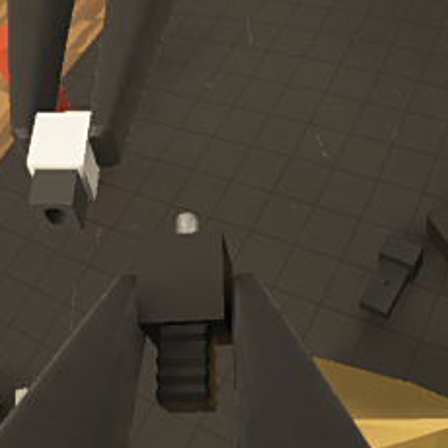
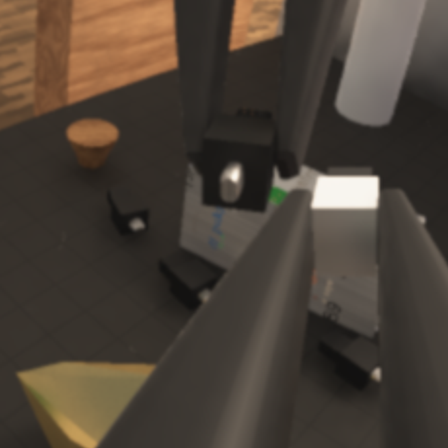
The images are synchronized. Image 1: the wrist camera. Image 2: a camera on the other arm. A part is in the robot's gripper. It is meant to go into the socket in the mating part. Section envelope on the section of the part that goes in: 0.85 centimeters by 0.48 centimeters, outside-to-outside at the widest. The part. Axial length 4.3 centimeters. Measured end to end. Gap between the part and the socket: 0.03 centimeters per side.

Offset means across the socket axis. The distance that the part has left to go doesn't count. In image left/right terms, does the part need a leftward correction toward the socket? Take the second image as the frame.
No
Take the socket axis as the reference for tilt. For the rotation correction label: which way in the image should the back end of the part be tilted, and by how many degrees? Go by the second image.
Right, 2°
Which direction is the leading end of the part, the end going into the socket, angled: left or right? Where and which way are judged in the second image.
right
